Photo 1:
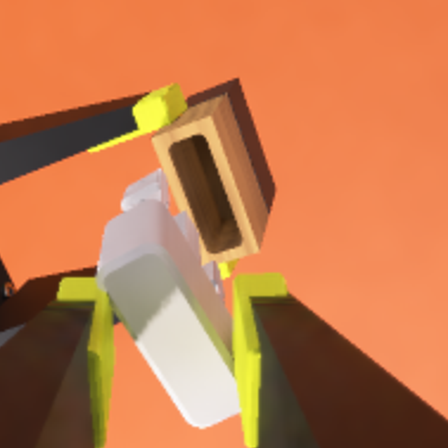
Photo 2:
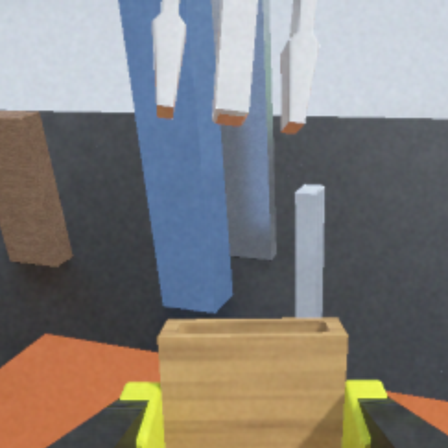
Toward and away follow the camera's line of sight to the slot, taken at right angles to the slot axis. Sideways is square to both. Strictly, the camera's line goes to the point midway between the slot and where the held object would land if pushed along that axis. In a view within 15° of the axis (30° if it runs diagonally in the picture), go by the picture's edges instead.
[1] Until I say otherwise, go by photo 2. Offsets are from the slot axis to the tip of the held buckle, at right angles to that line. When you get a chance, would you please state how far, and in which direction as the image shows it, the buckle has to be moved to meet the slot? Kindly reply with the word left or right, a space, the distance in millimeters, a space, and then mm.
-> right 3 mm
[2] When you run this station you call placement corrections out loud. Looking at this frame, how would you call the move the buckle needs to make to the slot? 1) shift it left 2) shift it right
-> 2
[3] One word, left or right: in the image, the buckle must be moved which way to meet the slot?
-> right
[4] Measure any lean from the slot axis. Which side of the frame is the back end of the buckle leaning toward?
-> Right
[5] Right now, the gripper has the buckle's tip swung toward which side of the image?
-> Left
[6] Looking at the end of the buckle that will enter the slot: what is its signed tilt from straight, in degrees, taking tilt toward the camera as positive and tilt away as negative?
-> 9.8°
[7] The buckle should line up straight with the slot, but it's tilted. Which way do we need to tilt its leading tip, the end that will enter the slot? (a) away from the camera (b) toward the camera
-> a
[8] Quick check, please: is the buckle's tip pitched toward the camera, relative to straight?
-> Yes
